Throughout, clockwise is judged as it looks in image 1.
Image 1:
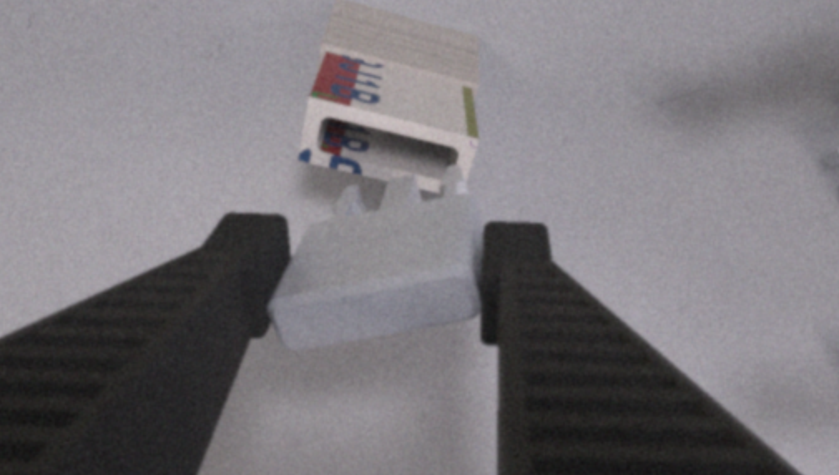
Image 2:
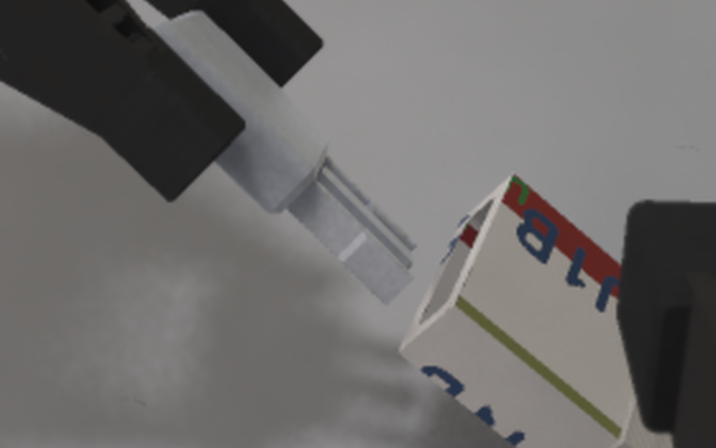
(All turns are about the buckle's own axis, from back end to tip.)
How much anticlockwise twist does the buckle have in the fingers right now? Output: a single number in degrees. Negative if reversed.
14
